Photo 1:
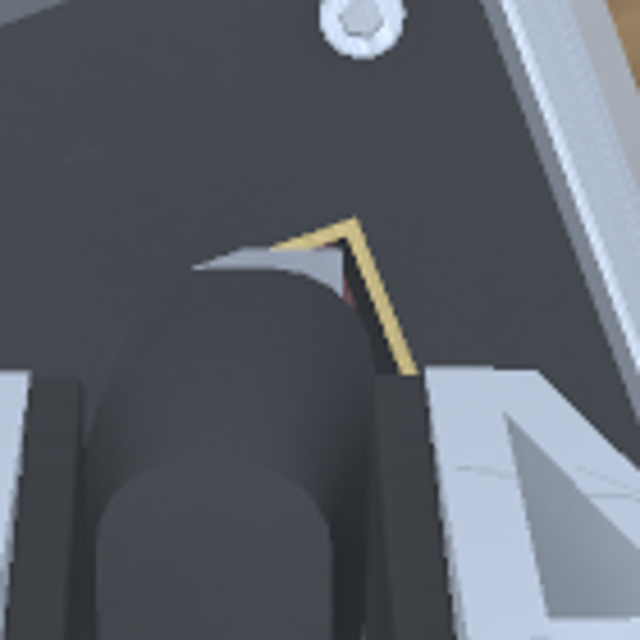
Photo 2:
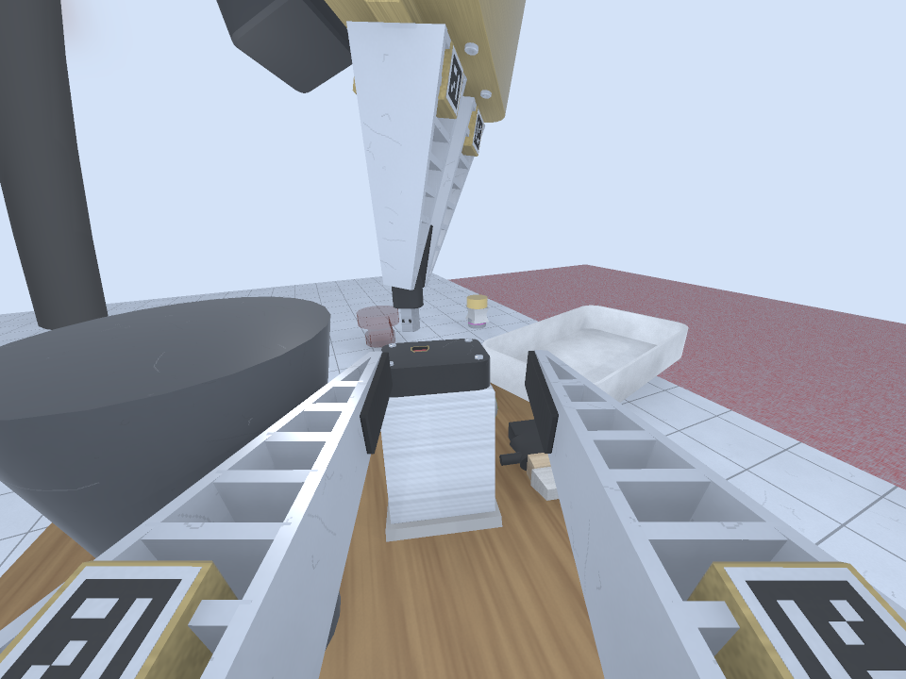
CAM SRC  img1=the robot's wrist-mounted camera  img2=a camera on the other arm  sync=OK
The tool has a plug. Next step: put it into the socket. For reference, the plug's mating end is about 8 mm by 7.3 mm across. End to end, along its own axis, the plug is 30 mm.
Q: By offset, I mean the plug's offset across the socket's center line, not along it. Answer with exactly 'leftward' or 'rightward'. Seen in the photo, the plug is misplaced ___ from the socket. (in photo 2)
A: leftward
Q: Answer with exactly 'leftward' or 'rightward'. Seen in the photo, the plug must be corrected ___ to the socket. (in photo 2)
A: rightward
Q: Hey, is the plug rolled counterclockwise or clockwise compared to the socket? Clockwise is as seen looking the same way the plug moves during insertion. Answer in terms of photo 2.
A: Clockwise
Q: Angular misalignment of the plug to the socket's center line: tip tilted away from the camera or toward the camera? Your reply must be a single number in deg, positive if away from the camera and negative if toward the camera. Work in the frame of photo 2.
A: 0
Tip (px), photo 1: [262, 329]
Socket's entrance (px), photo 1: [305, 335]
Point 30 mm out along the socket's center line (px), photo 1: [271, 593]
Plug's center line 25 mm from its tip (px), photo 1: [223, 555]
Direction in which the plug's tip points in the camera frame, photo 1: [0.08, -0.32, 0.94]
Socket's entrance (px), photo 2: [419, 348]
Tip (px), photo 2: [410, 330]
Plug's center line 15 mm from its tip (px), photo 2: [408, 300]
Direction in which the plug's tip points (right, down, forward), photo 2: [0.04, 0.96, 0.28]
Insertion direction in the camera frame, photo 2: [0.04, 0.96, 0.28]
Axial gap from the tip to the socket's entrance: 10 mm
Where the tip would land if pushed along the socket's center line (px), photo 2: [411, 349]
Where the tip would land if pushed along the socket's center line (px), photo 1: [274, 258]
